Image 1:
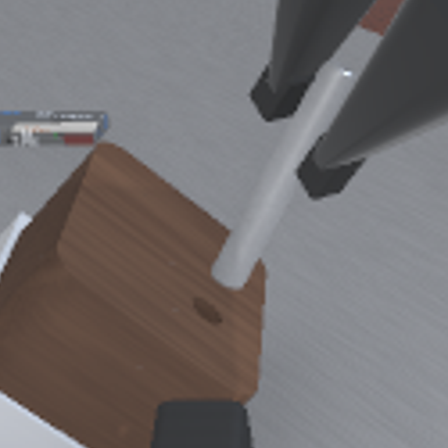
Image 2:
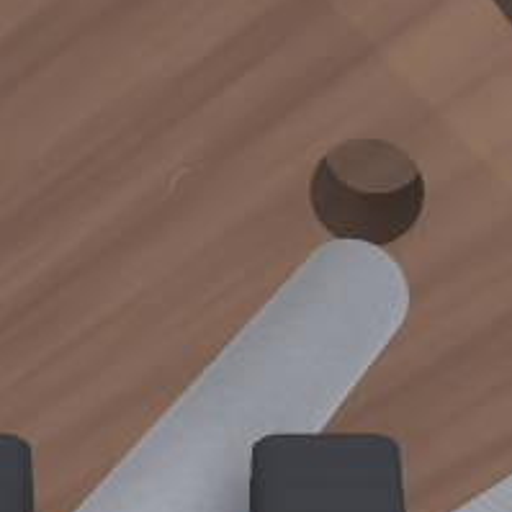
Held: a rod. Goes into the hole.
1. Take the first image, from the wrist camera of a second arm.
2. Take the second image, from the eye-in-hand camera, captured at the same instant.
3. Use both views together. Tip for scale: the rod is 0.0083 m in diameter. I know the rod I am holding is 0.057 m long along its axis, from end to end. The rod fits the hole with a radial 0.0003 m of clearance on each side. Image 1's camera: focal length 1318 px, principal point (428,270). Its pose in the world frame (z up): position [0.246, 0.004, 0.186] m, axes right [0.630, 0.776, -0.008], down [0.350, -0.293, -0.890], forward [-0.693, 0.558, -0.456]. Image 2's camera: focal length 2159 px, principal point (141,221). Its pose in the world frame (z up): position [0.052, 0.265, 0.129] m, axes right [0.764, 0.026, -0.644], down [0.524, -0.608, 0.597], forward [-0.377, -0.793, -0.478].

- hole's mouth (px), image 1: (207,310)
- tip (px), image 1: (225,280)
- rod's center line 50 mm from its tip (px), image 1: (327,92)
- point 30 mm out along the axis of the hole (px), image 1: (290,224)
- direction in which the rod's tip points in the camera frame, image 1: [-0.49, 0.83, 0.27]
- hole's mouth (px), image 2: (367,192)
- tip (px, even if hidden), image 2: (356,288)
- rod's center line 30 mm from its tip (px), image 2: (210,463)
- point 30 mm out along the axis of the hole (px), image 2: (343,322)
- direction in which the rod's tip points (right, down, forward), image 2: [0.38, -0.33, 0.86]
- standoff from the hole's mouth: 10.5 mm
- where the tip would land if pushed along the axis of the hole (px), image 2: (363,245)
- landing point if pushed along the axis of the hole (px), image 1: (196,310)
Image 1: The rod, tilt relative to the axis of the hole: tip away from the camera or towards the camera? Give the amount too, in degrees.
towards, 2°
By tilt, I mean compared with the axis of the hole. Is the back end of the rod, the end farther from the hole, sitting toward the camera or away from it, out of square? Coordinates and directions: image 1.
Away from it
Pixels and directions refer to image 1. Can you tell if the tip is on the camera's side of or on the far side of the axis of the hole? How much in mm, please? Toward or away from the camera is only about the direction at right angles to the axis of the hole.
camera's side, 3.9 mm
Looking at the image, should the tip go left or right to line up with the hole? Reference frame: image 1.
right
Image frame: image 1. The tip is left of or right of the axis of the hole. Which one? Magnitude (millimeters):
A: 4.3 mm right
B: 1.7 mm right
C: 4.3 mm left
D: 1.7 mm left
D
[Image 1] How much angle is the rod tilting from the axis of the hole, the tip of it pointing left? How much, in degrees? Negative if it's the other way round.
-14
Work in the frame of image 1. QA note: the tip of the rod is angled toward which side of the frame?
Right
